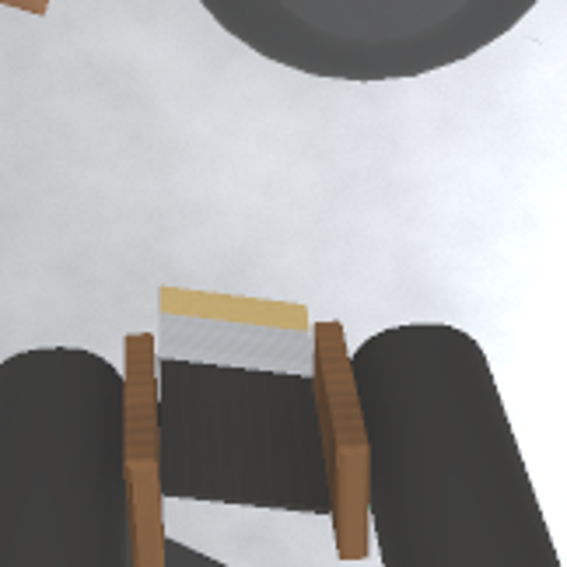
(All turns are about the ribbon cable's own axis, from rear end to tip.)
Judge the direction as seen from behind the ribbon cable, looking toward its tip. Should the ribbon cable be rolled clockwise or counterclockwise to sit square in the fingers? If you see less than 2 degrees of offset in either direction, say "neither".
Counterclockwise
